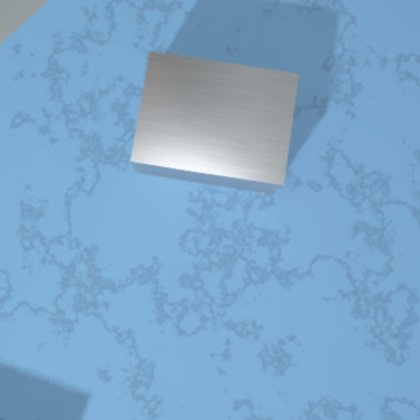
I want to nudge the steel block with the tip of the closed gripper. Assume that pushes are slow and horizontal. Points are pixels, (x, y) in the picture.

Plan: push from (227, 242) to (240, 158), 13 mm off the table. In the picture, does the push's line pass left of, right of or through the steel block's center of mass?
Right of it

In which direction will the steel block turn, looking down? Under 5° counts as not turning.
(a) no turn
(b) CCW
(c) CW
b
